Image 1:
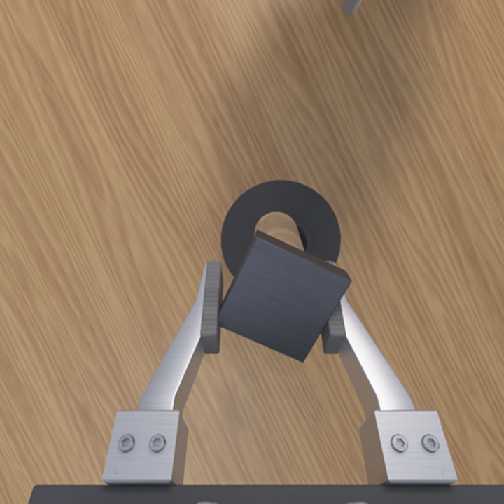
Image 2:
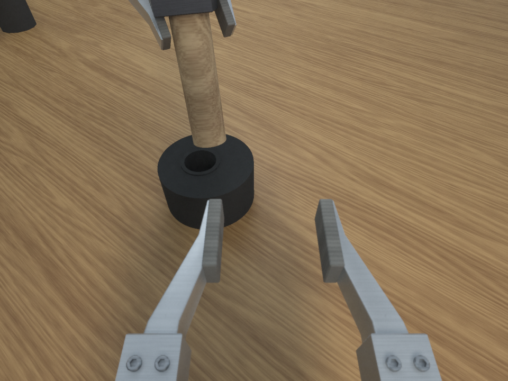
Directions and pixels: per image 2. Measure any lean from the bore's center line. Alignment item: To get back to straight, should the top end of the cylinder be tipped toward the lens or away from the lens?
The top end should be tipped 16° toward the lens.
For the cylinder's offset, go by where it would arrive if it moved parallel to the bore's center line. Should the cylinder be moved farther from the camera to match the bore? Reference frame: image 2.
Yes
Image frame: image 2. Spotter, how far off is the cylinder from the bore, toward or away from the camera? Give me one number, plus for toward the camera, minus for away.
+3 mm
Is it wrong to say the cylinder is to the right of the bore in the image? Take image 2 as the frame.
No
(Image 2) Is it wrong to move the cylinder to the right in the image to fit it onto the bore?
Yes
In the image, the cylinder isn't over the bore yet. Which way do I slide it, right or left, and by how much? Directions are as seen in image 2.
Left, 10 mm
